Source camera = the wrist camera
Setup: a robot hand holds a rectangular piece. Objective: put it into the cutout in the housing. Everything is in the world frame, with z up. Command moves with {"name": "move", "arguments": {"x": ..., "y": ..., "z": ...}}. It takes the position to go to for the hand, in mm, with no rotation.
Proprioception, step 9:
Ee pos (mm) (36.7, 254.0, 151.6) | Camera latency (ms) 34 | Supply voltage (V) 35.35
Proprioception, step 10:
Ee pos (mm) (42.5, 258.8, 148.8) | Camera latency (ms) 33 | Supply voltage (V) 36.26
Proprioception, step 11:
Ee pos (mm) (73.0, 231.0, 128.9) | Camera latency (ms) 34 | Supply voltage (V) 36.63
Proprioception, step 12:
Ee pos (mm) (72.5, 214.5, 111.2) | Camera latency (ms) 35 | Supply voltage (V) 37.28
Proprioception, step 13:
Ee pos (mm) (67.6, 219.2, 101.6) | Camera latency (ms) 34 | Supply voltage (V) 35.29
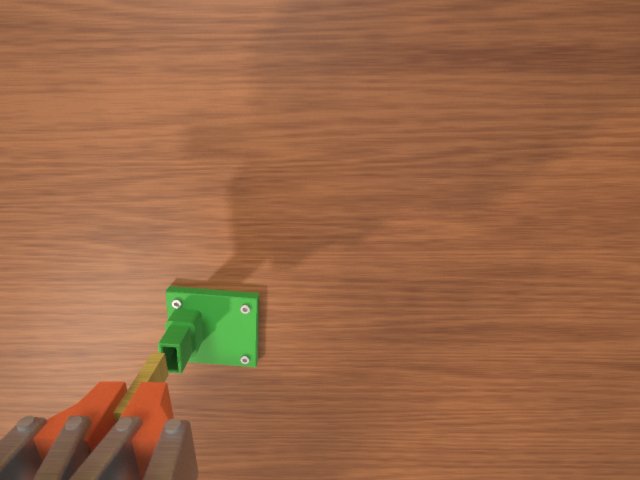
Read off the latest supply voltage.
35.29 V
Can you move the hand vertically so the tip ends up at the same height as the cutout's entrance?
{"name": "move", "arguments": {"x": 67.6, "y": 219.2, "z": 98.3}}
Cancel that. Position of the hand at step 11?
(73.0, 231.0, 128.9)
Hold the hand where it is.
{"name": "move", "arguments": {"x": 67.6, "y": 219.2, "z": 101.6}}
